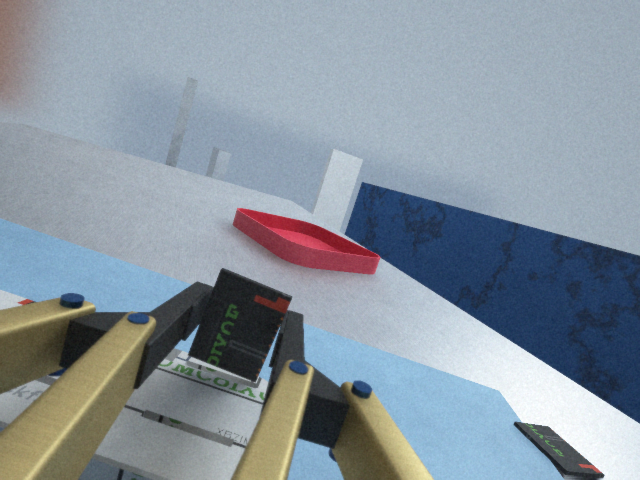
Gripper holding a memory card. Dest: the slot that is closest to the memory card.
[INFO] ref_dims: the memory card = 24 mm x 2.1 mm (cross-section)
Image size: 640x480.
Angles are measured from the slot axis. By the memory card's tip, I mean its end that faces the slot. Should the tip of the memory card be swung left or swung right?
It should be swung right.
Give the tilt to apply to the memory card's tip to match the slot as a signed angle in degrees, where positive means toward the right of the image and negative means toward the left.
+5°
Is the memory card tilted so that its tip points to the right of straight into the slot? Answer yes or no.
no
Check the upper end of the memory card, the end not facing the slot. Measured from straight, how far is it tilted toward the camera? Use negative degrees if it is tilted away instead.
3°
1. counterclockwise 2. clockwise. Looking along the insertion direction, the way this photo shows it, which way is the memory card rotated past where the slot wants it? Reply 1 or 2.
1
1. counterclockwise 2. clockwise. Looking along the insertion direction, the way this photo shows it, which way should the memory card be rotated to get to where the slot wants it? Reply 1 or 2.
2
